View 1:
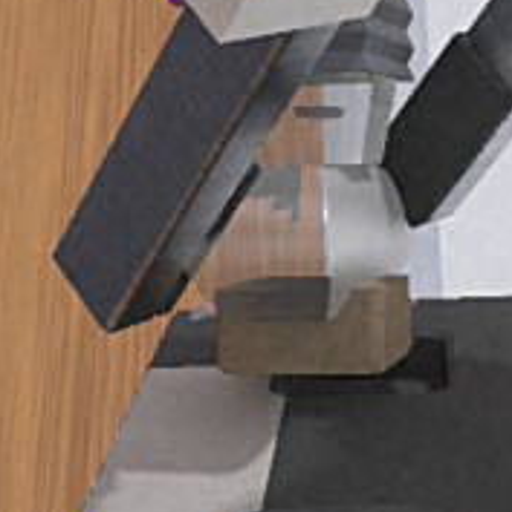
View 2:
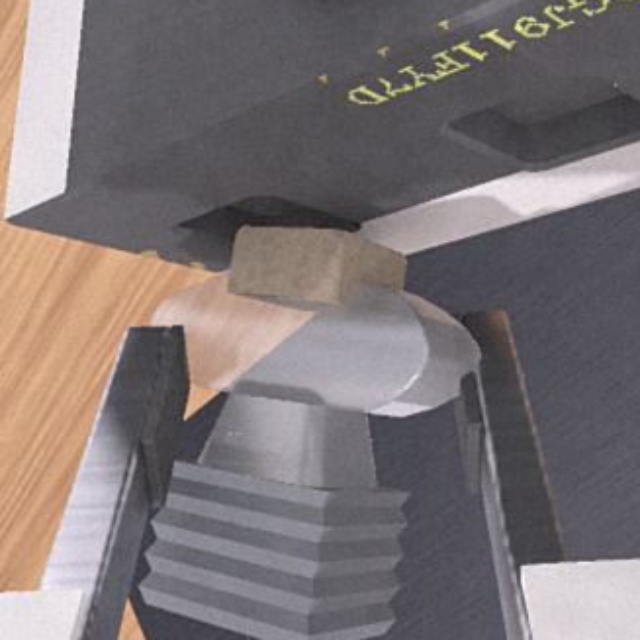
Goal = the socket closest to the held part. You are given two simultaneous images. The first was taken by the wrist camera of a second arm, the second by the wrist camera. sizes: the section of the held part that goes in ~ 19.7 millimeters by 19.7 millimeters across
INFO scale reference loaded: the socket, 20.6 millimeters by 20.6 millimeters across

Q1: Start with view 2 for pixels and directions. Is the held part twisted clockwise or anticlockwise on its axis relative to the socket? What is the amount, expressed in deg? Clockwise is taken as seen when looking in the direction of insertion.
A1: clockwise, 9.8°

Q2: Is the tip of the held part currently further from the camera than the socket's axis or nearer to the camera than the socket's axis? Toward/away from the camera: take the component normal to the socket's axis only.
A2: nearer

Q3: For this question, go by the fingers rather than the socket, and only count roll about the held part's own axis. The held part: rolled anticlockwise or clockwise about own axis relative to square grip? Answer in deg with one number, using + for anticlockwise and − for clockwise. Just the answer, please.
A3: 32.6

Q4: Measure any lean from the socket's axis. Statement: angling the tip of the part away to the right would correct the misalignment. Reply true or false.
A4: false

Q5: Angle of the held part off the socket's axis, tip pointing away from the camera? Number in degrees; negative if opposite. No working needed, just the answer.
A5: -9.5

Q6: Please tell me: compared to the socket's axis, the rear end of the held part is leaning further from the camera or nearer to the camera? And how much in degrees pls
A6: further, 9.5°
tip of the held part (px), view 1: [318, 362]
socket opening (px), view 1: [364, 360]
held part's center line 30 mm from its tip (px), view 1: [308, 110]
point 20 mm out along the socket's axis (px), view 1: [357, 205]
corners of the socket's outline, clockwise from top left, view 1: [288, 335], [446, 329], [449, 388], [274, 394]
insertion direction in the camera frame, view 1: [0.02, 0.95, 0.32]
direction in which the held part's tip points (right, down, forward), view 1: [0.03, 1.00, 0.09]
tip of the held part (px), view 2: [323, 240]
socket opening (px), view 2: [267, 228]
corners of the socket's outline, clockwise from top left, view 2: [169, 229], [263, 194], [363, 226], [270, 256]
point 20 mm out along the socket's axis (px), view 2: [265, 361]
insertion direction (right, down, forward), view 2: [-0.04, -0.91, 0.41]
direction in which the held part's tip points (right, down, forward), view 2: [0.13, -0.95, 0.27]
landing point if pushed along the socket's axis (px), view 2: [323, 224]
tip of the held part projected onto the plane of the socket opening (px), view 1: [319, 382]

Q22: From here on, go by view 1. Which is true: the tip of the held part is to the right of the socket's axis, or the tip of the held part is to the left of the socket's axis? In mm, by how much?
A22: left, 5.6 mm

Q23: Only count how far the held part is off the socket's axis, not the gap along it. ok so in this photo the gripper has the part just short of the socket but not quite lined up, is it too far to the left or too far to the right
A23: too far to the left
